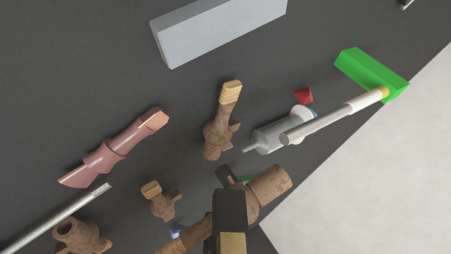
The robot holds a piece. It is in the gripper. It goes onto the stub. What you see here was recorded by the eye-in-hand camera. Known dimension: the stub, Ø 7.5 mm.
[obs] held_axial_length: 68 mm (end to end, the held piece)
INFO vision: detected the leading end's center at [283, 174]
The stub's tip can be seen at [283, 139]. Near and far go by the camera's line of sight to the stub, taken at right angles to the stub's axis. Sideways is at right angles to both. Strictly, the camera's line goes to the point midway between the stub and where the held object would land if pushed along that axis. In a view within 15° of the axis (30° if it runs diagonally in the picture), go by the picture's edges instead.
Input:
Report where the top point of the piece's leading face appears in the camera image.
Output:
[275, 163]
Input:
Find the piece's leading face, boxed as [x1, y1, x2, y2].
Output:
[275, 163, 292, 186]
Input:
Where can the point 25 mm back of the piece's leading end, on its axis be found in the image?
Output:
[241, 203]
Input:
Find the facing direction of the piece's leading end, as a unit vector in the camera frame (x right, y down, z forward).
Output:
[0.85, -0.49, 0.21]
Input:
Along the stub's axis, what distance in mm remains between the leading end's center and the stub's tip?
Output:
14 mm
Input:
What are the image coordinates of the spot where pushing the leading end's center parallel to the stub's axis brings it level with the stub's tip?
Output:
[302, 164]
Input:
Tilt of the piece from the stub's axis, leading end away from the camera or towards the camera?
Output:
towards
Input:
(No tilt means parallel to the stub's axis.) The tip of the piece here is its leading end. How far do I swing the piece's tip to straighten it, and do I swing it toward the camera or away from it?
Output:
20°, away from the camera
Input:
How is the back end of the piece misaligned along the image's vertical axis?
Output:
Tilted down
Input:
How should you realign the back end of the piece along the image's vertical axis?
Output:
Tilt it up
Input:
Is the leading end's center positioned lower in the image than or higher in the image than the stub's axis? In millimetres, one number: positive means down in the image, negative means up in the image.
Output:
16
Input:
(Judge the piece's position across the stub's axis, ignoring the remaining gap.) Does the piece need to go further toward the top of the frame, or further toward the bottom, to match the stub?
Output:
Further toward the top
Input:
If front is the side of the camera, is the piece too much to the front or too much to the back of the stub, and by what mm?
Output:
Too much to the front, 2 mm.
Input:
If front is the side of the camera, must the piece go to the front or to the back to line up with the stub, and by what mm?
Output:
To the back, 2 mm.
